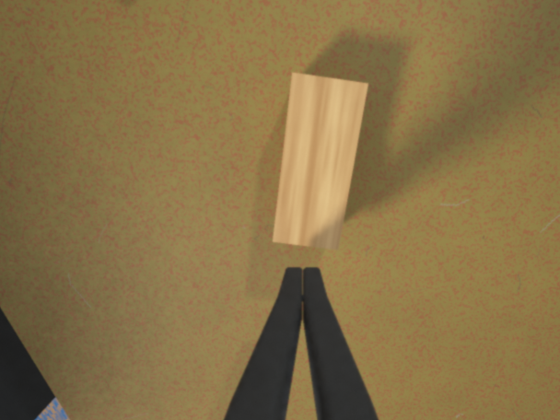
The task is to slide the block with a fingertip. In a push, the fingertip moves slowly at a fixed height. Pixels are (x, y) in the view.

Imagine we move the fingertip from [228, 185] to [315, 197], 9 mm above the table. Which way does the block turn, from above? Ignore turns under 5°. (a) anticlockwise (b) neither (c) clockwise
a
